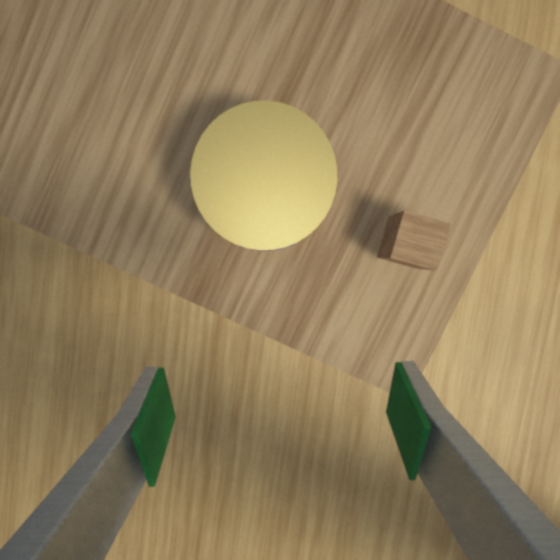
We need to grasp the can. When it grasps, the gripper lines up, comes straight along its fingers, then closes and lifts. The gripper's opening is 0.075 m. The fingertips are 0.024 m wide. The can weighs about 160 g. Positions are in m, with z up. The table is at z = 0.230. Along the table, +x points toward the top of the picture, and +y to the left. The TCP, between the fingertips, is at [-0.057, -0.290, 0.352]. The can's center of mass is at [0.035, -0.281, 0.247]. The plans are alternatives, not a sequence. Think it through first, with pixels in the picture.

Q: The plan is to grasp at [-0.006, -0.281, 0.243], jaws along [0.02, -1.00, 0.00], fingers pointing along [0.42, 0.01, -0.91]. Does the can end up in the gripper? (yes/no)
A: Open fingertips: [207, 250] and [322, 248]
Their height above the table: 0.013 m
Way in: clear.
The fingers overlap it by 0.020 m from their tips.
They meet a corner or a slope.
That's too steep for friction to hold.
Answer: no

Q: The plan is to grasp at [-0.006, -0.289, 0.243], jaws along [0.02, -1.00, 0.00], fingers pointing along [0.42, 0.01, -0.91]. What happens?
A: Open fingertips: [219, 249] and [335, 247]
Their height above the table: 0.013 m
Way in: clear.
The fingers overlap it by 0.020 m from their tips.
They only catch its edge, so the first finger pushes it aside.
Answer: A finger catches its edge, and pushes it aside.

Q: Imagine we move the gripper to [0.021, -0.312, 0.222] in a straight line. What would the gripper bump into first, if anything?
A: Path of the gripper's tip: [280, 390] to [310, 211]
Height above the table: 0.122 m to -0.008 m
After 0.104 m, a finger hits the can at [240, 245].
Answer: The can
